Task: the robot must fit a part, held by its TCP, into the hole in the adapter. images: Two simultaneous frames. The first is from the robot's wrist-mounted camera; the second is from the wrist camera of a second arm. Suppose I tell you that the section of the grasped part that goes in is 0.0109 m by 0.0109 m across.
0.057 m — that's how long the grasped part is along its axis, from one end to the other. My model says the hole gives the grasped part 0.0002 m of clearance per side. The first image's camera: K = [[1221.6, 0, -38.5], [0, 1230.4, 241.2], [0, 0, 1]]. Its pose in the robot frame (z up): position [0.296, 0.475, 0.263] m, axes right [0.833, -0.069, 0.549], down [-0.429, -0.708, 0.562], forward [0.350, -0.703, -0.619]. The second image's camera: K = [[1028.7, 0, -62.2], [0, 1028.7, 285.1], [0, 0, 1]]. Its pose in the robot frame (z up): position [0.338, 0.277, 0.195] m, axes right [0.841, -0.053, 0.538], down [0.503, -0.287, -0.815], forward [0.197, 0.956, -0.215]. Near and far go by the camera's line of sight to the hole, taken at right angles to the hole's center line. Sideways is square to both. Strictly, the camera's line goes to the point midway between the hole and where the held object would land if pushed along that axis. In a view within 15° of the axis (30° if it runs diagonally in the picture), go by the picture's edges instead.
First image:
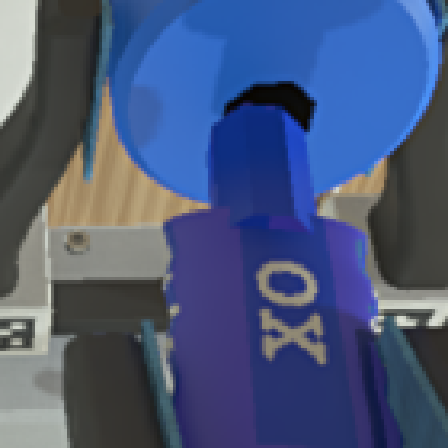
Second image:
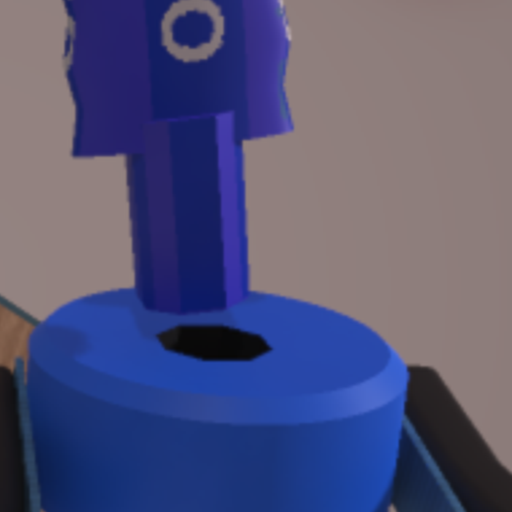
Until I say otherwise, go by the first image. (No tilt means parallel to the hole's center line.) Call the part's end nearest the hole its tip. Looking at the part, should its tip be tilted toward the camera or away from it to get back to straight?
toward
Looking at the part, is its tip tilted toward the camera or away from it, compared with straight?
away
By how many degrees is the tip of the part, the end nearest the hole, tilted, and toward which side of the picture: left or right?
6° to the right
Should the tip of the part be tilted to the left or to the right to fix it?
The tip should be tilted to the left.
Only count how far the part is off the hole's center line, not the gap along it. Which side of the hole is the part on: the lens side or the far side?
the lens side
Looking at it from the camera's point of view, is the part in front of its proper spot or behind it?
front
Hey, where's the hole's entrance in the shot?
[267, 118]
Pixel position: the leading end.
[254, 141]
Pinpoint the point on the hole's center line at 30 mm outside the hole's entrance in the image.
[321, 299]
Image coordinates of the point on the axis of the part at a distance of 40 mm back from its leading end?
[280, 400]
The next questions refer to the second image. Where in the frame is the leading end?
[191, 298]
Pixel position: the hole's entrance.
[213, 342]
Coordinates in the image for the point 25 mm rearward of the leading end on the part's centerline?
[176, 56]
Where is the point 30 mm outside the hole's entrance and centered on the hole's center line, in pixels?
[237, 51]
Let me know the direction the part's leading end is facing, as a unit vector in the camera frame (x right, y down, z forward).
[0.12, 0.96, 0.26]
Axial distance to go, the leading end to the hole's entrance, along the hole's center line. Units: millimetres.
4.7 mm
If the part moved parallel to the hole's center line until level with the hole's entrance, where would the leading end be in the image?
[188, 340]
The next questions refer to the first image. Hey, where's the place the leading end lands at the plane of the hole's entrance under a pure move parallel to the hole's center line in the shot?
[247, 116]
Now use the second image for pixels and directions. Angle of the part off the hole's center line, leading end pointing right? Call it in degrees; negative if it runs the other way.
7
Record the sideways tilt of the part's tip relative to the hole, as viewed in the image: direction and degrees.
Right, 7°
